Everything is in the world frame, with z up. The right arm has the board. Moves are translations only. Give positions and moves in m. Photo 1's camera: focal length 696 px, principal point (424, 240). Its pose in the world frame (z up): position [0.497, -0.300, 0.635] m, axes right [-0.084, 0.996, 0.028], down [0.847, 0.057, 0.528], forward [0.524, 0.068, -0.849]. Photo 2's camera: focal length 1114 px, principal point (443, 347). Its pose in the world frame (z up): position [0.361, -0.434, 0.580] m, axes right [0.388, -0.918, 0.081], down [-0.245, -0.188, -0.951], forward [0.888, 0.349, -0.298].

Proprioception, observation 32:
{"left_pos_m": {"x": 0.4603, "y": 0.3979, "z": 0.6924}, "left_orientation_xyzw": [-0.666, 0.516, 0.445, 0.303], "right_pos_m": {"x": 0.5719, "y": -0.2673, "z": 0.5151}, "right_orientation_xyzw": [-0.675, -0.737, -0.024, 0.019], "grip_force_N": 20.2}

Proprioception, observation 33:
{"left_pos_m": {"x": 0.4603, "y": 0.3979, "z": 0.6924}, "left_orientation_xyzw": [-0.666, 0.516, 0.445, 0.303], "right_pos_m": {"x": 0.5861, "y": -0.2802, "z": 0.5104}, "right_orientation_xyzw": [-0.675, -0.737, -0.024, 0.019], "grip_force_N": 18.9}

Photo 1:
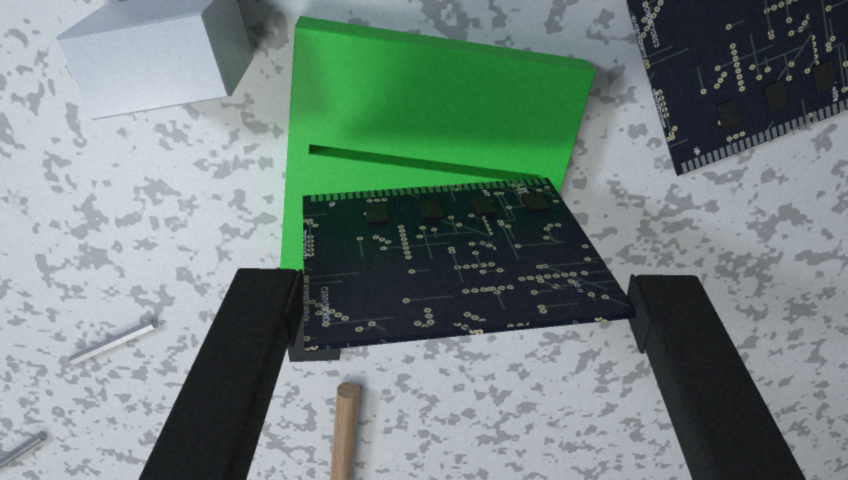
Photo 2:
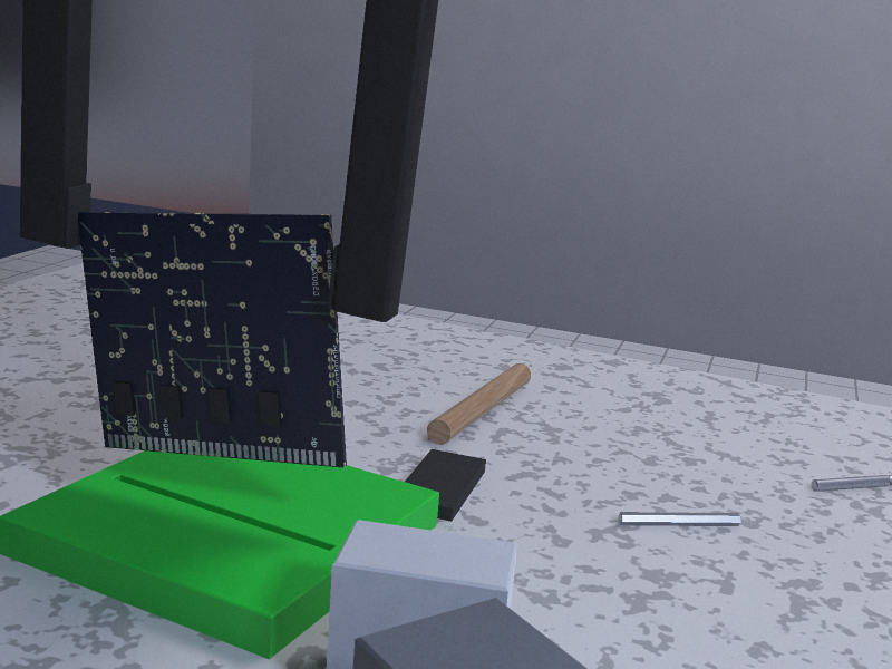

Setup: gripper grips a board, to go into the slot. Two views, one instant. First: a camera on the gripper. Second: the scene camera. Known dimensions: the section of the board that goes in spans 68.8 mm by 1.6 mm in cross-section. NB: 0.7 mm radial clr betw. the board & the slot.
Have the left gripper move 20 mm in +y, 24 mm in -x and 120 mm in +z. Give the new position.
{"x": 0.4363, "y": 0.4179, "z": 0.8124}

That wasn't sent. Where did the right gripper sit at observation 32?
{"x": 0.5719, "y": -0.2673, "z": 0.5151}

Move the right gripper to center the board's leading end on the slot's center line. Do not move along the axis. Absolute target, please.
{"x": 0.5863, "y": -0.2797, "z": 0.5104}
